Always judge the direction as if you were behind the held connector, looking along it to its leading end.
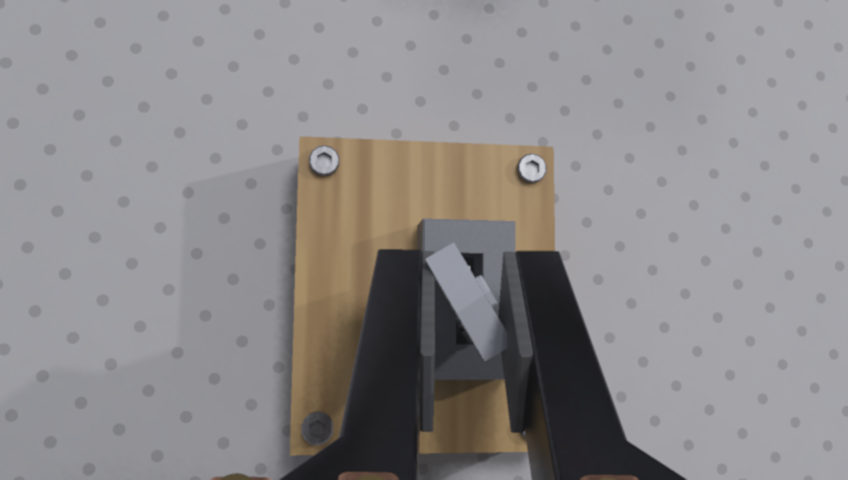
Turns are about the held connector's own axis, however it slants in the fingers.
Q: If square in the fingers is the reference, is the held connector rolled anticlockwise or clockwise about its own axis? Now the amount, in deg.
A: 31 degrees anticlockwise
